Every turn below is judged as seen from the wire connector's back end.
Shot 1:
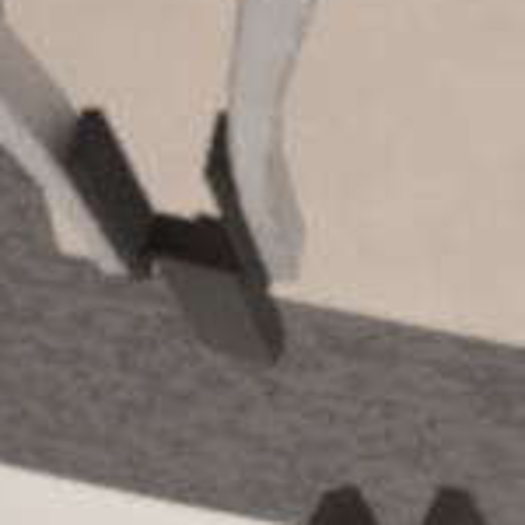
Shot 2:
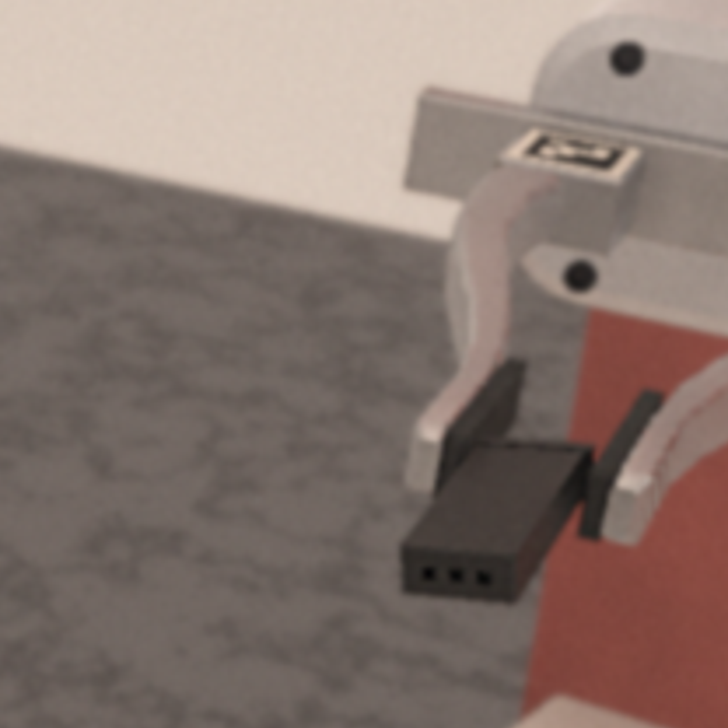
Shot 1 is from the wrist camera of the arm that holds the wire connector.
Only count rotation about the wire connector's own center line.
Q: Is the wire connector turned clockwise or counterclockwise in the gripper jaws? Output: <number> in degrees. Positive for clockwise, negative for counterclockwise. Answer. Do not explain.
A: 11
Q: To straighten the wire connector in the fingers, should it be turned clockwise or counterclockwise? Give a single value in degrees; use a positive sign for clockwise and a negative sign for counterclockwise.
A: -11
